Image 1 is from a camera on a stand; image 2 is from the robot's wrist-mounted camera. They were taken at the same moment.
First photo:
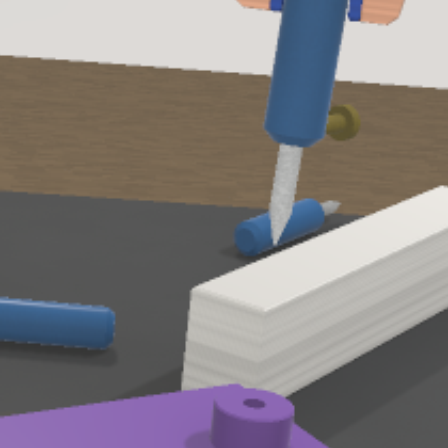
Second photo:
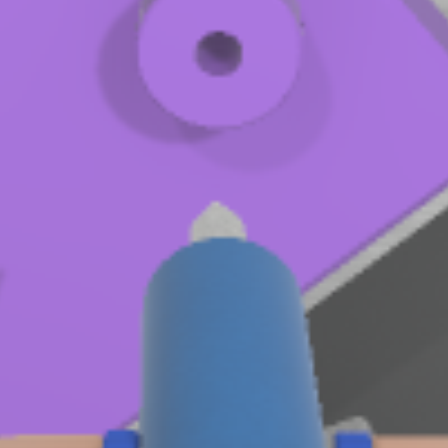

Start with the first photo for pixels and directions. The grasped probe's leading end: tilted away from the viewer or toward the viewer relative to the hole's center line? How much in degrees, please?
toward, 4°
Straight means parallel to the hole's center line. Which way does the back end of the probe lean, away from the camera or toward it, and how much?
Away from the camera, 4 degrees.
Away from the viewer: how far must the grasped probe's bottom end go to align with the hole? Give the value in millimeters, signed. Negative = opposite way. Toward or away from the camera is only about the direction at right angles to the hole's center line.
+0.6
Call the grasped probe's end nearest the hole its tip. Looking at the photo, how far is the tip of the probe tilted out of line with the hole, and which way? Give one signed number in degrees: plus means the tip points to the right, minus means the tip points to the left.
-2°
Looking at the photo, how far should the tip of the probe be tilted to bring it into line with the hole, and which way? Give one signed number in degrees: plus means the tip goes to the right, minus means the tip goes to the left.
2°
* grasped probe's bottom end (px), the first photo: (274, 243)
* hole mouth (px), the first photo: (254, 403)
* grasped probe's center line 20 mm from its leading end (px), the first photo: (292, 141)
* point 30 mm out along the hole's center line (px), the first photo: (271, 263)
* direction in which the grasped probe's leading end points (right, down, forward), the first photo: [-0.14, 0.93, 0.35]
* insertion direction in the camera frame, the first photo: [-0.09, 0.91, 0.41]
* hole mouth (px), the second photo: (218, 54)
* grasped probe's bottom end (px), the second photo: (215, 204)
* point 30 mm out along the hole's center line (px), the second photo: (214, 177)
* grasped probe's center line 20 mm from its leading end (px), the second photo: (222, 301)
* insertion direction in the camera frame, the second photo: [-0.01, -0.59, 0.81]
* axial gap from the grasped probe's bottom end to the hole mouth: 34.2 mm
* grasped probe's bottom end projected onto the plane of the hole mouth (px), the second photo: (220, 59)
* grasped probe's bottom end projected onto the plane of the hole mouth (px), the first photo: (254, 404)
